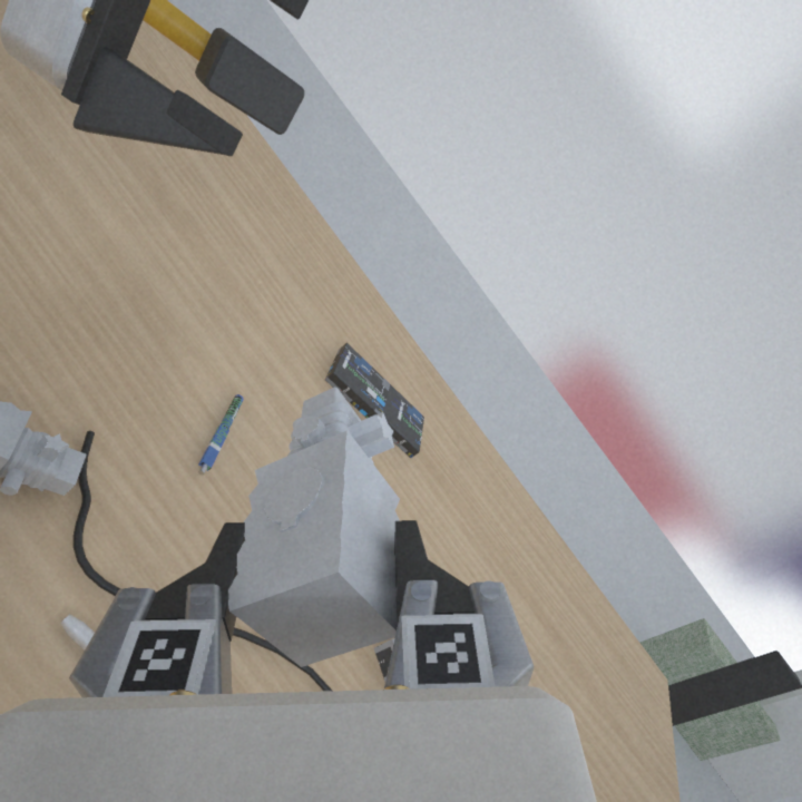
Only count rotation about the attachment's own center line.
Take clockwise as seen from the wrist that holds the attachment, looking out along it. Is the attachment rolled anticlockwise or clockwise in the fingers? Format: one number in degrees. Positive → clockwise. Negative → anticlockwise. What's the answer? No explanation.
-29
